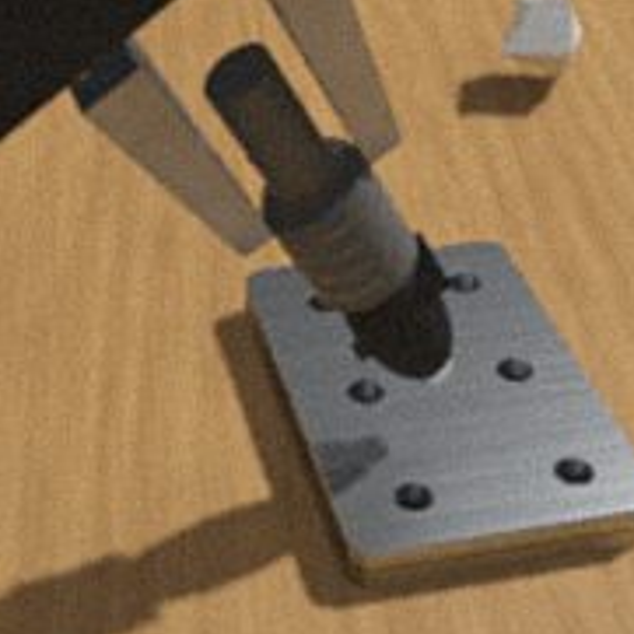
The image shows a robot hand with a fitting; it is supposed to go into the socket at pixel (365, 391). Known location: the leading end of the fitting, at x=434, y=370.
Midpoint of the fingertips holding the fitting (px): x=317, y=194
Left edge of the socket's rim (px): x=347, y=389
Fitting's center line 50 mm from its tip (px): x=337, y=224
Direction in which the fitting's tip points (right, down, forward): [0.49, 0.38, 0.79]
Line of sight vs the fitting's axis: 40°
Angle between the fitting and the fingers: 0°
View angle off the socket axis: 51°
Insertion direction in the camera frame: [0.00, 0.65, 0.76]
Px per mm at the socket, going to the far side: 2.8
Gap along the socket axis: 15 mm
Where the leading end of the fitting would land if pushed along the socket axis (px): x=426, y=422
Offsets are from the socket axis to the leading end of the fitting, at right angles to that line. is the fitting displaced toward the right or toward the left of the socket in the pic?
toward the right
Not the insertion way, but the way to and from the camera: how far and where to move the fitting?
8 mm farther from the camera
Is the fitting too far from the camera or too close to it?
Too close to the camera, by 8 mm.
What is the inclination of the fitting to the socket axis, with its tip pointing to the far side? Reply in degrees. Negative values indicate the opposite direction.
20
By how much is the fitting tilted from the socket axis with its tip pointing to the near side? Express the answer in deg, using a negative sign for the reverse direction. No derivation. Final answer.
-20
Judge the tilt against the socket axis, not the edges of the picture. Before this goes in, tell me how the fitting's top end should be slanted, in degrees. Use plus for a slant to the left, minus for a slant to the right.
-26°
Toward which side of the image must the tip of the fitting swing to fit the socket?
Left
